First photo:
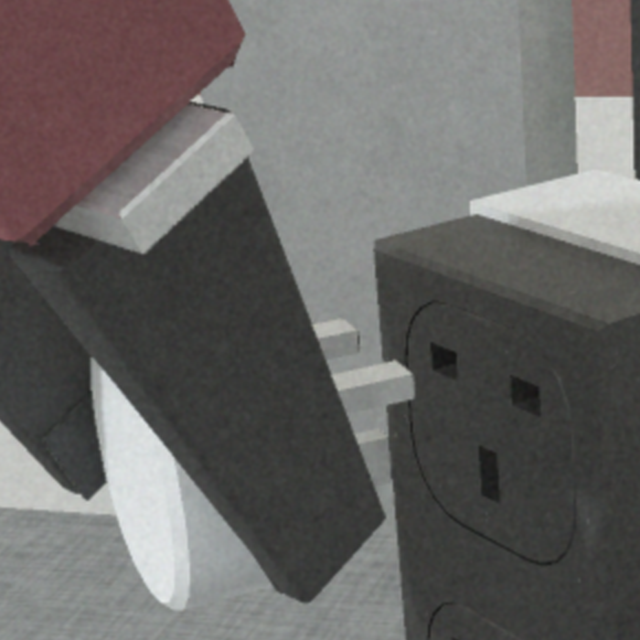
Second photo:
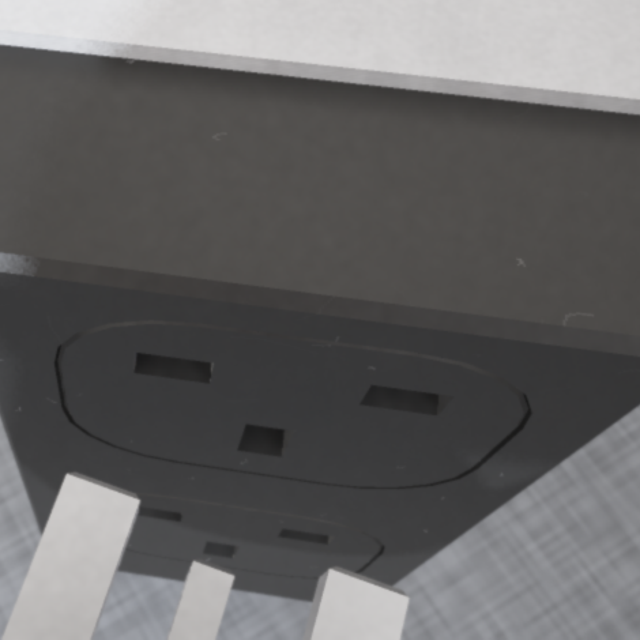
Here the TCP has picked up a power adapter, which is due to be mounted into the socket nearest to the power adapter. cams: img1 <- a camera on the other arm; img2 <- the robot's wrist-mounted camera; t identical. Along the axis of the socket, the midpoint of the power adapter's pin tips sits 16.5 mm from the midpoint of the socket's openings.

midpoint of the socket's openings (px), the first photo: x=486, y=432
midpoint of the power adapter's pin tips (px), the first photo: x=384, y=411
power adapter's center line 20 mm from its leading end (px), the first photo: x=265, y=439
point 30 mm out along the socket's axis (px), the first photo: x=331, y=484
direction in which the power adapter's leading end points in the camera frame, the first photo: [0.90, -0.22, 0.37]
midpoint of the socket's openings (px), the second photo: x=274, y=418
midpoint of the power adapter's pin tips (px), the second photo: x=219, y=556
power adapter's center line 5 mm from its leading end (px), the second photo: x=202, y=610
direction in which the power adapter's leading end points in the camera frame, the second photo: [0.35, -0.85, 0.40]
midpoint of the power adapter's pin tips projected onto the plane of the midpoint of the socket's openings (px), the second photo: x=237, y=387
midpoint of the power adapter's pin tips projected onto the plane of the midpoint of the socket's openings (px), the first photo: x=468, y=385
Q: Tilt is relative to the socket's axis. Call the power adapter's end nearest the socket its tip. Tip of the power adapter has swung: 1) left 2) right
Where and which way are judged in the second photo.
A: 2
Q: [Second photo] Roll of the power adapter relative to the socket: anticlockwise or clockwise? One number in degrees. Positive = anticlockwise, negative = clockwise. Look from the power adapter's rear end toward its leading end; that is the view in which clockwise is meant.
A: -1
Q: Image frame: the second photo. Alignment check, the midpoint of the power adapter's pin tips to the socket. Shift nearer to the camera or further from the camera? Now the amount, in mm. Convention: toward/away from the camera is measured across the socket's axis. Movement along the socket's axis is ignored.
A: 7.4 mm further
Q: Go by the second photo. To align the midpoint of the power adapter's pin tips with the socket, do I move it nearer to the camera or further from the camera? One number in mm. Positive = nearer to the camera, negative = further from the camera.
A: -7.4
